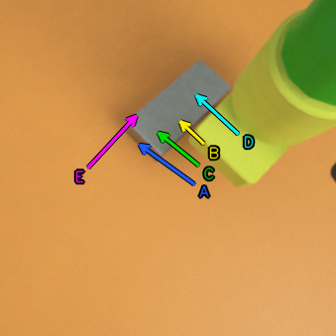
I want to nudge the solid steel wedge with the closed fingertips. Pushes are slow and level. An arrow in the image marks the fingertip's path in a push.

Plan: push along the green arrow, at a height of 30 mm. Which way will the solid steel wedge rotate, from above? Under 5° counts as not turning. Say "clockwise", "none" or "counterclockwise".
clockwise
